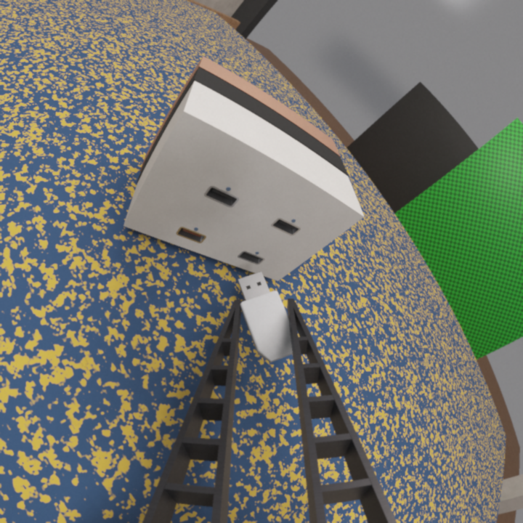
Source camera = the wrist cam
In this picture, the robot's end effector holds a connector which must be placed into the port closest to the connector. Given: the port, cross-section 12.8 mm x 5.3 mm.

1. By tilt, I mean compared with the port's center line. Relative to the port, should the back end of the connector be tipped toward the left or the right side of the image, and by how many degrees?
Toward the left side, 17 degrees
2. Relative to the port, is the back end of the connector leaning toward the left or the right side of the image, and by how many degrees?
Toward the right side, 17 degrees
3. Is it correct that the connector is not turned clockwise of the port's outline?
Yes
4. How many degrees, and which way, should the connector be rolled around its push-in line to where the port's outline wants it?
38° clockwise.
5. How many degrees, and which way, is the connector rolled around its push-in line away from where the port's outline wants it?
38° counterclockwise.
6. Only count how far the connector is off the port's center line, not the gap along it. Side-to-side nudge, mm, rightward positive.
1.2 mm
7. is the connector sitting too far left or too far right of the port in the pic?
too far left
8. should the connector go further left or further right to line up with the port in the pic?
further right
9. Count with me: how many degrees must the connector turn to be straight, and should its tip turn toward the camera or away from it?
9 degrees, away from the camera.
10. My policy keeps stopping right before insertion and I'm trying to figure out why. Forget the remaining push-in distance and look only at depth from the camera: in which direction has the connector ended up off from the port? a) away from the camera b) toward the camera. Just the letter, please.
b
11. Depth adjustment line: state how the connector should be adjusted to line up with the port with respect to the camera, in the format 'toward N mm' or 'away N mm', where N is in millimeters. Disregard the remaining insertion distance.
away 8.5 mm
